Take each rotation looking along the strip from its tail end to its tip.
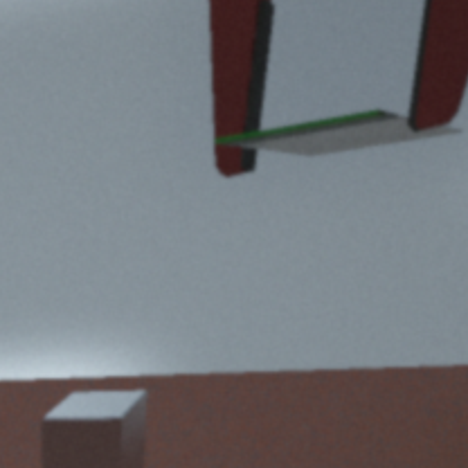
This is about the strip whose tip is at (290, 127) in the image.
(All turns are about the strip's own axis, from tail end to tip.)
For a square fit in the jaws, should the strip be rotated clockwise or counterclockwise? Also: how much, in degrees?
5° clockwise
